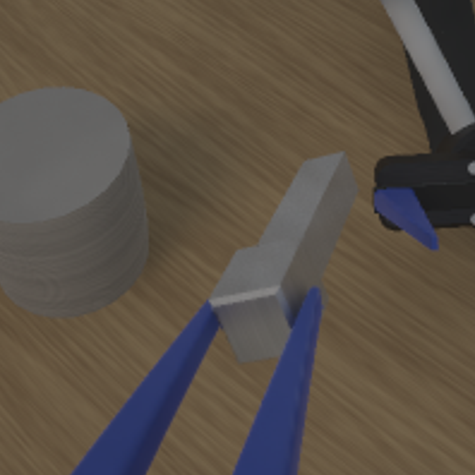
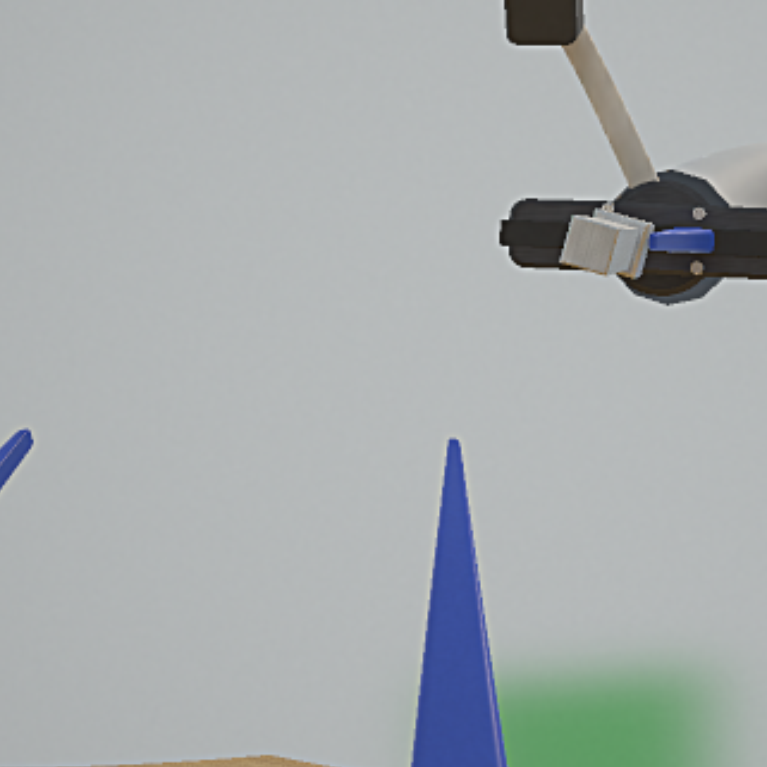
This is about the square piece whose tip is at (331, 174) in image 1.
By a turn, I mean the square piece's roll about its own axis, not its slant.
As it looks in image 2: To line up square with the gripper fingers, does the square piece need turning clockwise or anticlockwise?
anticlockwise
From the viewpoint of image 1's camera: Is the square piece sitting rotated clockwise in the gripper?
no
